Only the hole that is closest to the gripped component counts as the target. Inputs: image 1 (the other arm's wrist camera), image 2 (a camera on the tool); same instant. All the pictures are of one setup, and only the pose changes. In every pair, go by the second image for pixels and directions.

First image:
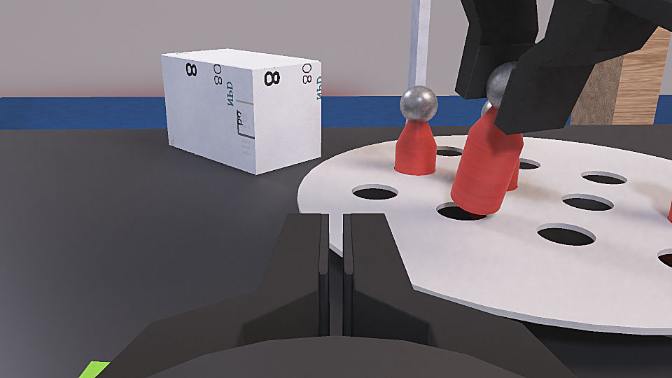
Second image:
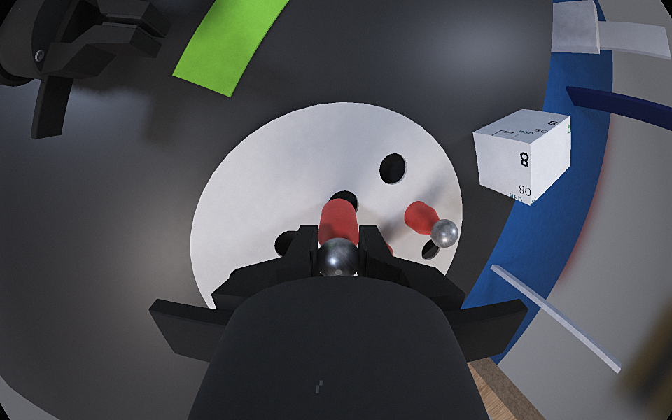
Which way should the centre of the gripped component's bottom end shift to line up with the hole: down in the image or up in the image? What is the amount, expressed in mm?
Up, 2.0 mm
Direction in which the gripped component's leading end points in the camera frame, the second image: [0.00, -0.38, 0.93]

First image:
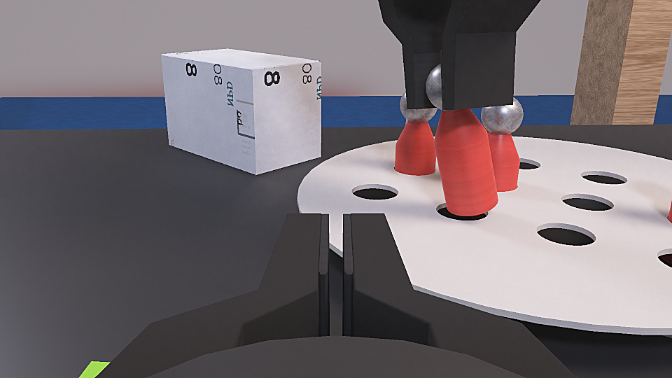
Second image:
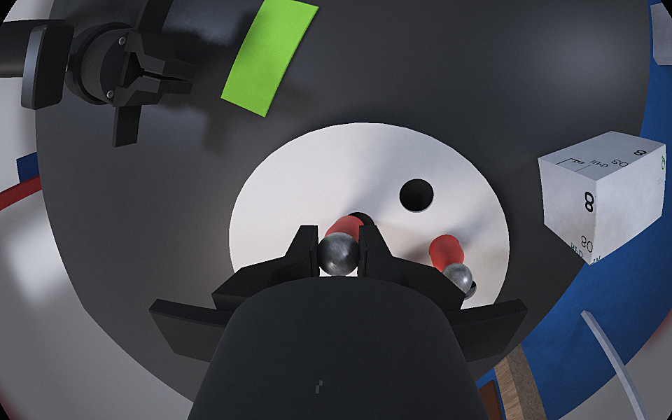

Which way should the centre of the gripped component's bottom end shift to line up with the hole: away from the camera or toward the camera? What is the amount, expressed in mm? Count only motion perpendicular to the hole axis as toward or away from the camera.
Toward, 2.1 mm

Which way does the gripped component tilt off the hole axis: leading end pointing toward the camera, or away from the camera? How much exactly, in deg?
Away, 16°
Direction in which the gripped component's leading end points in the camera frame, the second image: [0.13, -0.12, 0.98]

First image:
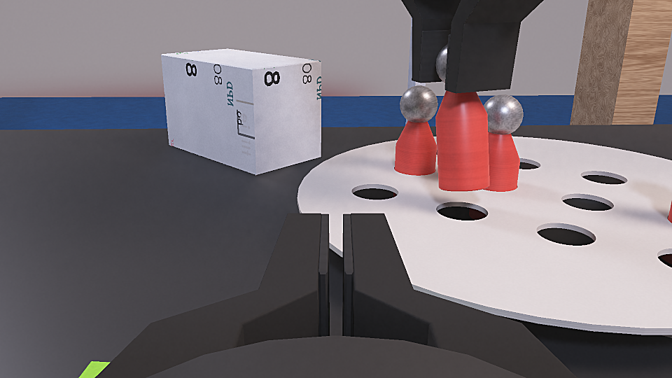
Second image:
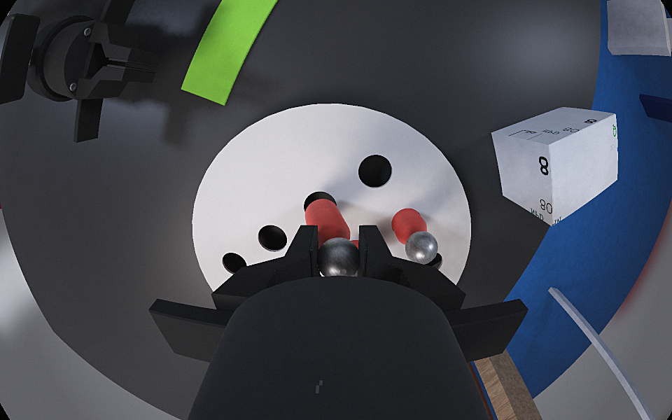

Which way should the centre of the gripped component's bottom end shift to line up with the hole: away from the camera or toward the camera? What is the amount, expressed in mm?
Toward, 0.8 mm

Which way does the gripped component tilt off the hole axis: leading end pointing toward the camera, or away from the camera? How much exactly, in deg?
Away, 3°
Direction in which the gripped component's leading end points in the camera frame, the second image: [-0.20, -0.37, 0.91]

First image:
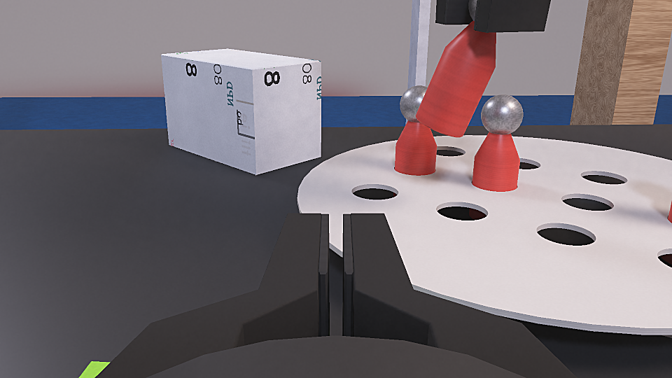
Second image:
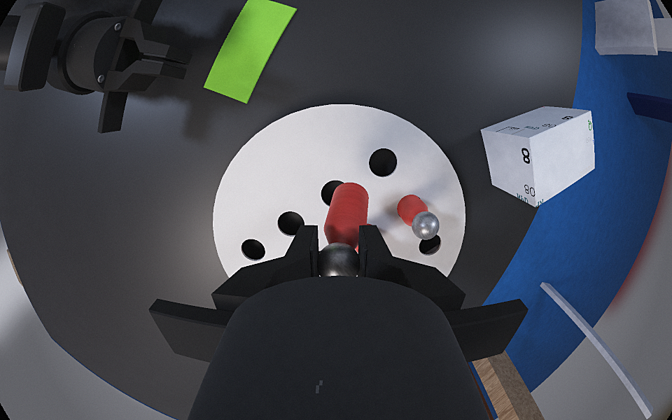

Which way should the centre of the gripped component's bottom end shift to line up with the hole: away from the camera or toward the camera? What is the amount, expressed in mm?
Away, 7.1 mm

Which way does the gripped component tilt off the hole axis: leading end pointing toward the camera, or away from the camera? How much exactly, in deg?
Toward, 15°
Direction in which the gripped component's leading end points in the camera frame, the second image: [0.14, -0.62, 0.77]

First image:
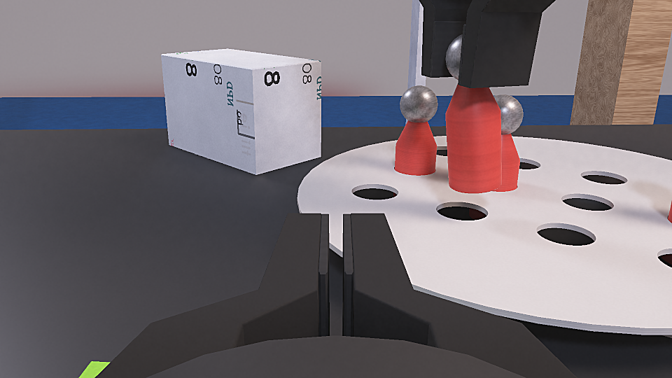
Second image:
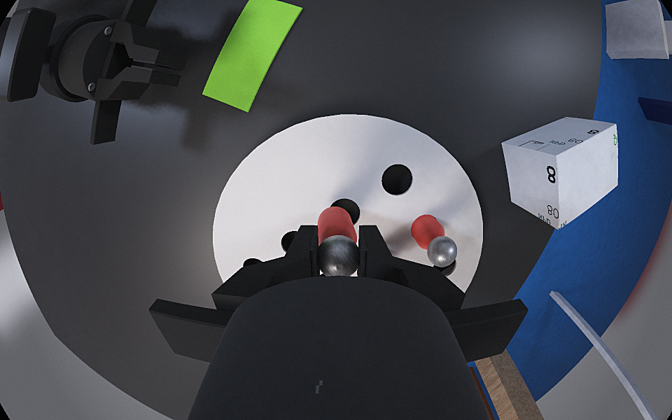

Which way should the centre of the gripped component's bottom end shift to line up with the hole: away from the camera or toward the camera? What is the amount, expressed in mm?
Toward, 0.6 mm

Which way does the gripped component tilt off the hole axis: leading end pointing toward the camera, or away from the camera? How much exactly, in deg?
Away, 6°
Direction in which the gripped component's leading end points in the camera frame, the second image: [-0.05, -0.26, 0.97]
